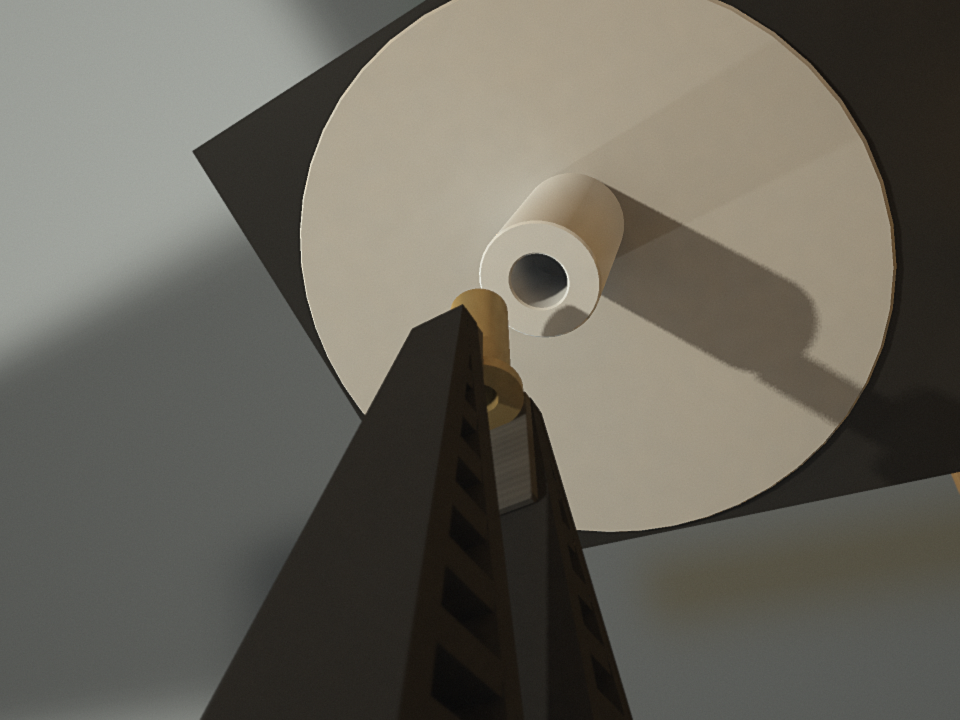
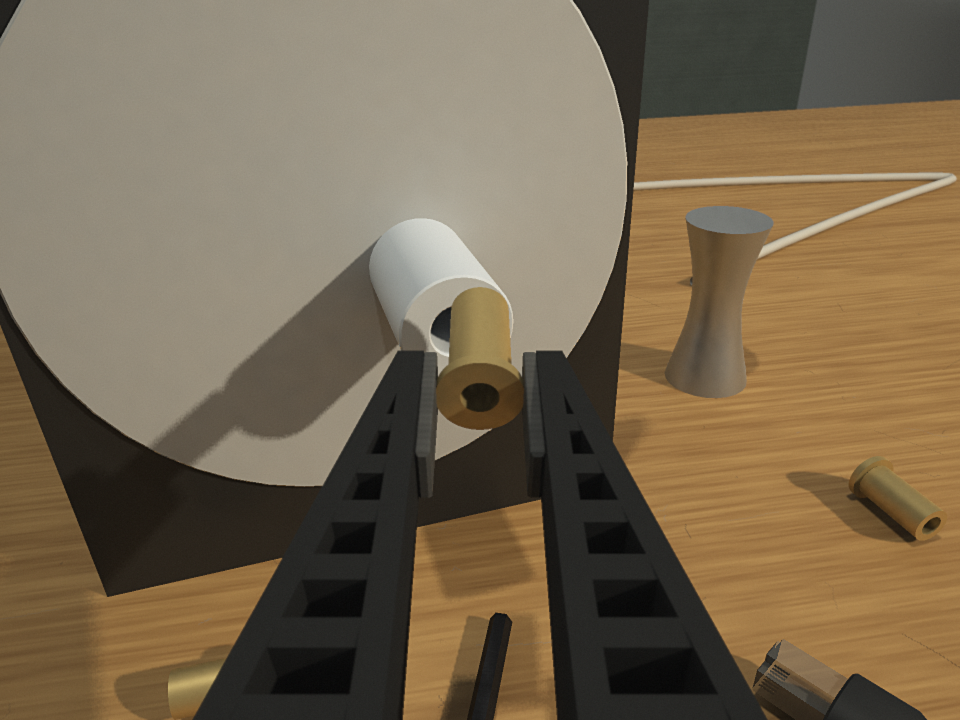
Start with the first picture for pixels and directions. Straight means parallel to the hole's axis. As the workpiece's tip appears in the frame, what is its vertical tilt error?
Tip tilted up
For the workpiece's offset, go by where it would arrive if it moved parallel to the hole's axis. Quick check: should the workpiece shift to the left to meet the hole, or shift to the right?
It should shift to the right.
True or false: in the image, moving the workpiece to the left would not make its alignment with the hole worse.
False
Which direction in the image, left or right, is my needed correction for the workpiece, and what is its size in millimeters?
Right, 8 mm
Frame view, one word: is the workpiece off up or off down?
down
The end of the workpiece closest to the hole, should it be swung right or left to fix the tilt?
It should be swung right.
